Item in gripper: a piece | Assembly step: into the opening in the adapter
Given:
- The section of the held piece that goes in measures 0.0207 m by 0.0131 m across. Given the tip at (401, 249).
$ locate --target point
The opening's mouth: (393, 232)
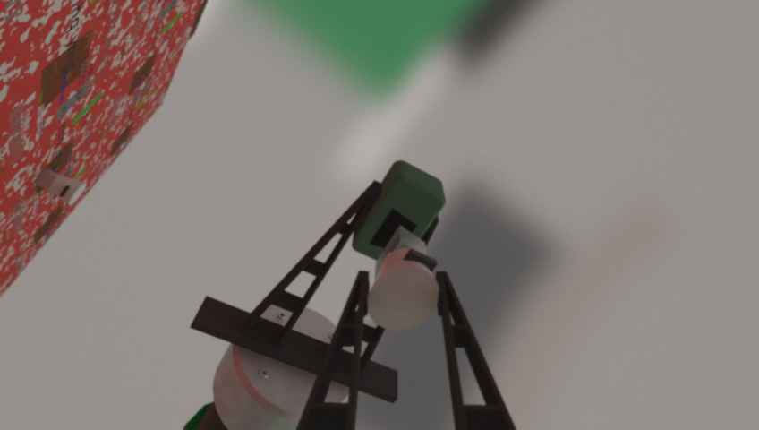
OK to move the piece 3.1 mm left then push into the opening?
Not yet. Tilt the piece's tail end 2.6 deg away from the camera, pivoting on its tip. Then make that move, and slide it straight in.
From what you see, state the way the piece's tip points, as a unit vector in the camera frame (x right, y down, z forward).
[0.02, -0.48, 0.88]
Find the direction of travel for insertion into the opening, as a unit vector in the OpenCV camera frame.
[0.02, -0.52, 0.85]
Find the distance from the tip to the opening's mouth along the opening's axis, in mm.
11.8 mm
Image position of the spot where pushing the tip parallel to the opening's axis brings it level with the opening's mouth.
(400, 233)
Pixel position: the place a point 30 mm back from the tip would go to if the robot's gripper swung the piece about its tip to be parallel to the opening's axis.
(402, 299)
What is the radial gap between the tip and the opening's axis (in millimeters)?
3.1 mm
